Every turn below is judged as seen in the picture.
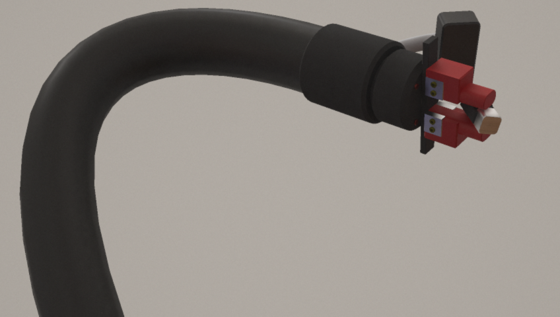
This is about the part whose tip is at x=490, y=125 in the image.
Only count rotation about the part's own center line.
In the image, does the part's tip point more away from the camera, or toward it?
Toward
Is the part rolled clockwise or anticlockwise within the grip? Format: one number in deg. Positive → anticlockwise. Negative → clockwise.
-15
